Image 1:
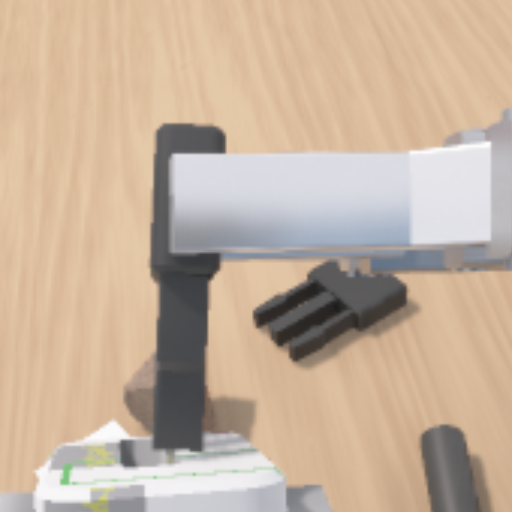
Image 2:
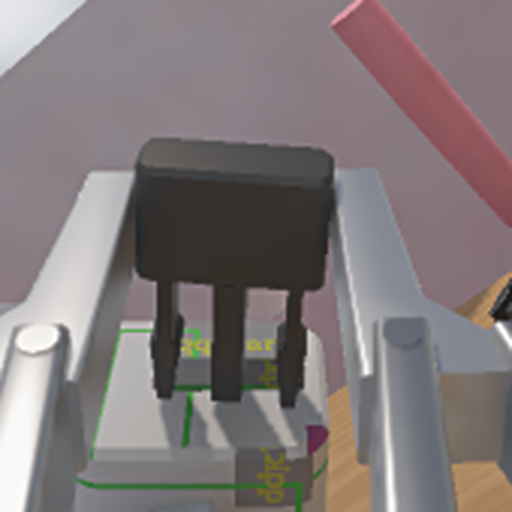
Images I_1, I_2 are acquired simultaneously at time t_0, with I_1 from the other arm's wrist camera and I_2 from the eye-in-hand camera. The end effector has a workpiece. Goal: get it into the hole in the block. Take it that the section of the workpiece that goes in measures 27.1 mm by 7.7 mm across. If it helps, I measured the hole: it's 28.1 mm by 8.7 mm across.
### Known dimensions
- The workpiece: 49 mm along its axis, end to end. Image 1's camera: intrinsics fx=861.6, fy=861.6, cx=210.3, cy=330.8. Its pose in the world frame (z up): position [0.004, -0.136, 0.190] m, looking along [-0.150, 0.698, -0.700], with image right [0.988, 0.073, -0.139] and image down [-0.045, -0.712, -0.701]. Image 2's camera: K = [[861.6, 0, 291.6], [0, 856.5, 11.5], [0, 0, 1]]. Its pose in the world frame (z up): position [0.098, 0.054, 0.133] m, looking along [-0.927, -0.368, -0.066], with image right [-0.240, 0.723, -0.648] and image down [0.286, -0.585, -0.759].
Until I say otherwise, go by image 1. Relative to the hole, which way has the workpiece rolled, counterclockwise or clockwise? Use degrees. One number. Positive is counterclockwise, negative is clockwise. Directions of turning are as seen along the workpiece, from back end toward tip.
-4
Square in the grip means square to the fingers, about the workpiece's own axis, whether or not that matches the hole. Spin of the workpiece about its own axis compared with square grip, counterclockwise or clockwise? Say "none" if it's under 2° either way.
clockwise
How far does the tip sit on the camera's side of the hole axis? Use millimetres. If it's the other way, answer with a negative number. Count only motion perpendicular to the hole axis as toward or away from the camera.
-0.1
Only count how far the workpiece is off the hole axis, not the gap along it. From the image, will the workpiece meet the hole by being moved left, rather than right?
Yes
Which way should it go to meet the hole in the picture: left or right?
Left
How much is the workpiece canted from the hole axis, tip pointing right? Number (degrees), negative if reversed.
-5
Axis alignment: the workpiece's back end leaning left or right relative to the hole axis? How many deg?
right, 5°
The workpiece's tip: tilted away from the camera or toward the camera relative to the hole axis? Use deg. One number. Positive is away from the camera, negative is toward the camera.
-2
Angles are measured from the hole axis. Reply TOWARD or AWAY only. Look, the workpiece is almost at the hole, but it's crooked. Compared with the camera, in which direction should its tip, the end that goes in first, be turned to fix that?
AWAY
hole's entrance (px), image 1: (146, 451)
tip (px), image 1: (175, 440)
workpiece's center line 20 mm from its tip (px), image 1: (181, 319)
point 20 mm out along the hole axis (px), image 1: (140, 329)
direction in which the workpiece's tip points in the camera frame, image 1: [-0.04, 1.00, -0.01]
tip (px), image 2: (227, 387)
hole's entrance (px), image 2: (229, 374)
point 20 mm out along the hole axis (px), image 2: (229, 282)
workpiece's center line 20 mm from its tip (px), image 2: (230, 299)
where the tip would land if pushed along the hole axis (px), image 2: (227, 393)
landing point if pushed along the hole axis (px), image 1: (176, 449)
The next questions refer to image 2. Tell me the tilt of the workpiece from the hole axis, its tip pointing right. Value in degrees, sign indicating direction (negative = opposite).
-1
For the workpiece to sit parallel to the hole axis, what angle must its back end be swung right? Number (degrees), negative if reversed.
-1
